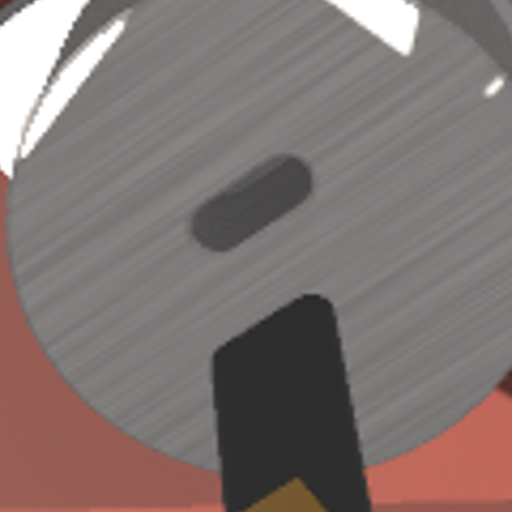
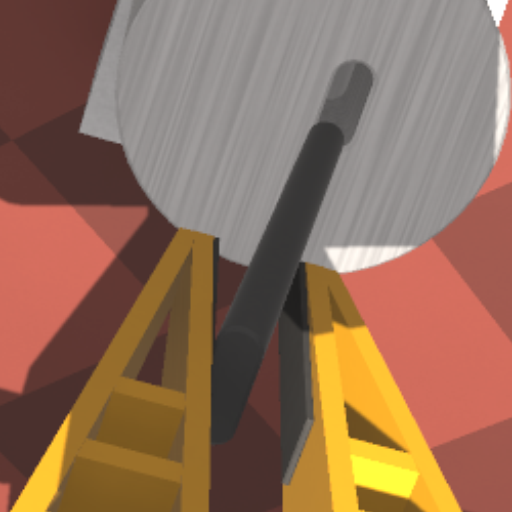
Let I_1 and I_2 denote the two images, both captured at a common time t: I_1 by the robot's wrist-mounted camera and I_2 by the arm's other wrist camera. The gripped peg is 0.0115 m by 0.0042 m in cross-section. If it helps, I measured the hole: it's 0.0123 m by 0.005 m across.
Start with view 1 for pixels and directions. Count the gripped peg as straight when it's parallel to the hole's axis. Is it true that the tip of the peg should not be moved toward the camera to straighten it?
Yes
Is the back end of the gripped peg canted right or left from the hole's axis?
right
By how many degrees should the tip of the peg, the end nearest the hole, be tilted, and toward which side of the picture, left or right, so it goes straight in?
8° to the right
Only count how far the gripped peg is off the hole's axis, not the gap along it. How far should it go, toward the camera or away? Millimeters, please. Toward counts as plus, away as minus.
+3.6 mm
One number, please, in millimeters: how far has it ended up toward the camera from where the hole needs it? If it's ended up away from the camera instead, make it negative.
-3.6 mm
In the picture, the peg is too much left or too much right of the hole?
Too much right
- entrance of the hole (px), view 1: [251, 206]
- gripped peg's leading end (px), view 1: [272, 336]
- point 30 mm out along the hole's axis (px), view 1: [233, 358]
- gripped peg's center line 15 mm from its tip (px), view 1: [289, 457]
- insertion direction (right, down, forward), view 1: [-0.02, -0.27, 0.96]
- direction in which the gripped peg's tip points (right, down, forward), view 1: [-0.13, -0.45, 0.88]
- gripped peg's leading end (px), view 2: [316, 166]
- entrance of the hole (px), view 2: [344, 107]
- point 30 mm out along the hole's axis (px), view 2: [361, 233]
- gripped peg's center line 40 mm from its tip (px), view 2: [239, 352]
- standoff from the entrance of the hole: 18.3 mm
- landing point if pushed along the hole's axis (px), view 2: [310, 95]
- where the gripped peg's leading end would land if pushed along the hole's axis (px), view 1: [279, 246]
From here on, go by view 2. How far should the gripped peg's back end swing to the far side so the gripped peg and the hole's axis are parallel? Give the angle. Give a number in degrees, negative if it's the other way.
6
